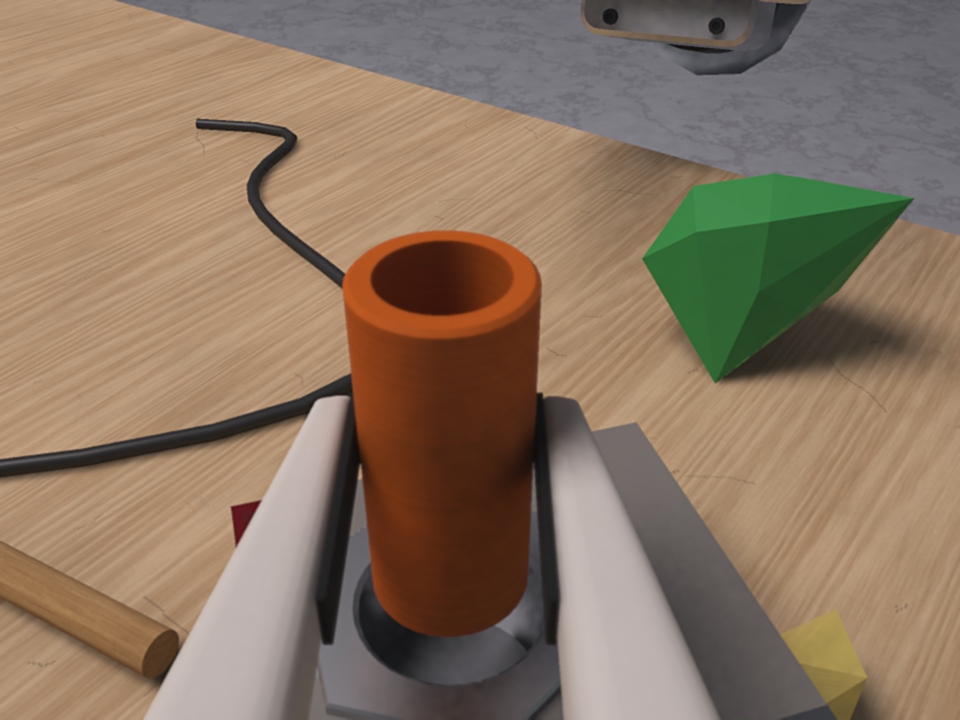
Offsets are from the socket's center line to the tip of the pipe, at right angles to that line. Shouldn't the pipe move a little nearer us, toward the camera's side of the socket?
No

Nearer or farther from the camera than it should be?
nearer
